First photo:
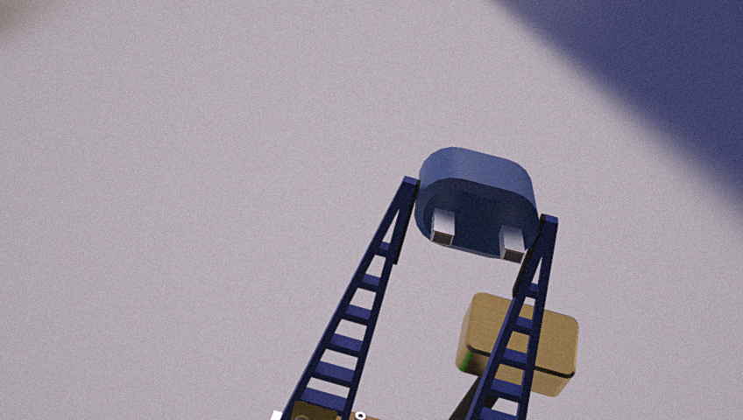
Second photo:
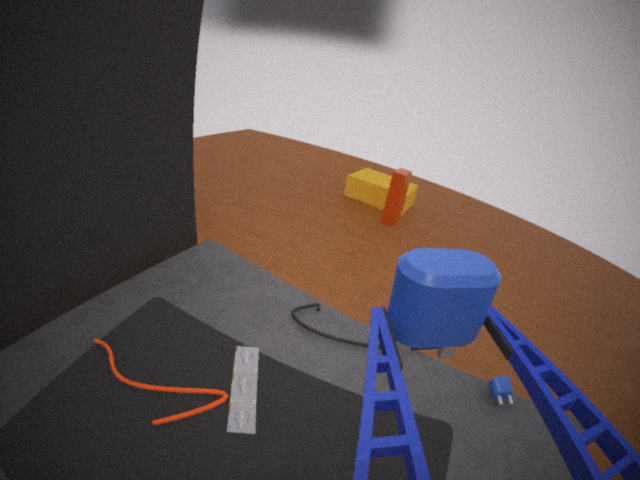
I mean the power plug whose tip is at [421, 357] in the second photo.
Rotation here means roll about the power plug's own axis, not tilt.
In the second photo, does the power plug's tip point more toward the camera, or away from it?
Away
